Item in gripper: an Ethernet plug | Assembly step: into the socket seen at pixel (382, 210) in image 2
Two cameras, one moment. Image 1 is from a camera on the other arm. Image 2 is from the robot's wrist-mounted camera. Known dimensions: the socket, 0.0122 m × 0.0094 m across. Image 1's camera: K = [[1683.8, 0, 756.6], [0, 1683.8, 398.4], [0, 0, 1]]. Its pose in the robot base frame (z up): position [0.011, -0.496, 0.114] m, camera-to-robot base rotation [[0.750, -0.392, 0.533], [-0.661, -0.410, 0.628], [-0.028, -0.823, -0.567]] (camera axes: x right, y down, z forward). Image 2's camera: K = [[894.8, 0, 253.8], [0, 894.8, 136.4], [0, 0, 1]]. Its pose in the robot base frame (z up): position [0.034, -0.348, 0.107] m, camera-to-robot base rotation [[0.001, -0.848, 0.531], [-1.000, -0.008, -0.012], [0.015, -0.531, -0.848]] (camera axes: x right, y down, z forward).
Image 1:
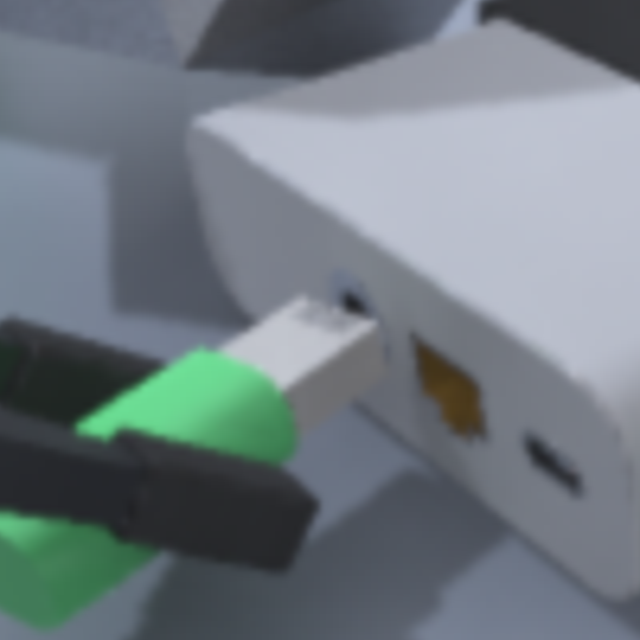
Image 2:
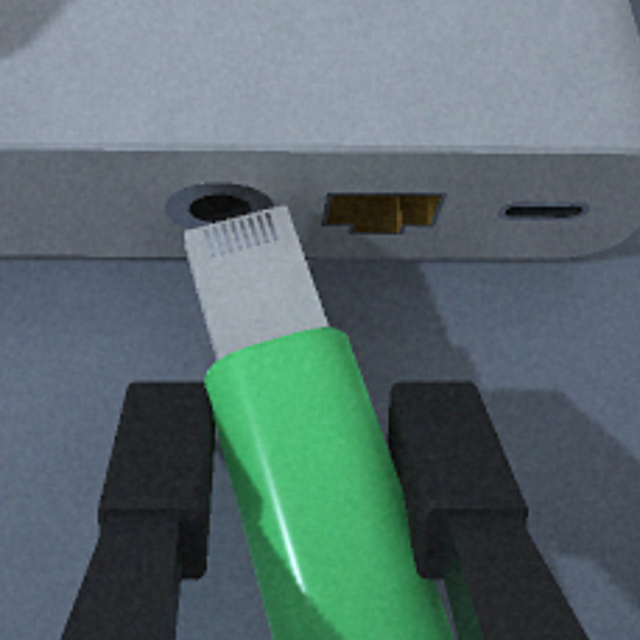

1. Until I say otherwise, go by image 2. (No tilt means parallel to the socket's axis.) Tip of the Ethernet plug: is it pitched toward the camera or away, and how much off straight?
Toward, 2°
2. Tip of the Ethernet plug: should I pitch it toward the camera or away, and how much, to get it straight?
Away, 2°
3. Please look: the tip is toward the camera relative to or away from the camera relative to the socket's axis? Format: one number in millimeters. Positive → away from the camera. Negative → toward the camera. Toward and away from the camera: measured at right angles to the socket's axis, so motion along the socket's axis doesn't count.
-1.5
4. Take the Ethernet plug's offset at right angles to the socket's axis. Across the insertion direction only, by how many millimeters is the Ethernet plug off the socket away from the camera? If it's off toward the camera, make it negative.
-1.5 mm
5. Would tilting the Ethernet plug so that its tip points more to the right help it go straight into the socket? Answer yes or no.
yes
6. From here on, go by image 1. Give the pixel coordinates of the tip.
(346, 334)
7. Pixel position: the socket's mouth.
(449, 387)
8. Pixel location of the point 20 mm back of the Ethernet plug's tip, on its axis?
(209, 427)
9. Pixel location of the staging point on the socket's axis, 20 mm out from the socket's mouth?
(277, 466)
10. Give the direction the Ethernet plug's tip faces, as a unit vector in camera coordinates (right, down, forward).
[0.53, -0.50, 0.68]
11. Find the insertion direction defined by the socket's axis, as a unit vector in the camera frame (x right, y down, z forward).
[0.75, -0.39, 0.53]
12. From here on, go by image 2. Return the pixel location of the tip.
(235, 229)
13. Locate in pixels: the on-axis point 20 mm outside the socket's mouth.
(397, 384)
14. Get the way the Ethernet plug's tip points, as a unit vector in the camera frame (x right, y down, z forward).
[-0.28, -0.82, 0.49]
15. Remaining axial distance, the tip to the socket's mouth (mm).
2.7 mm
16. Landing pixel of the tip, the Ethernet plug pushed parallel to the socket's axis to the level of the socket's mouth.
(235, 208)
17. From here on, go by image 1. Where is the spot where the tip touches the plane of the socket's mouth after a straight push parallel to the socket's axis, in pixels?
(367, 325)
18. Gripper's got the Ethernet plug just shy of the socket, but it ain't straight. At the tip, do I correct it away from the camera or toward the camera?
Toward
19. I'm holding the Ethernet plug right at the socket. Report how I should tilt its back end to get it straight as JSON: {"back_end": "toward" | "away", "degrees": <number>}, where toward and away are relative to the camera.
{"back_end": "away", "degrees": 13}
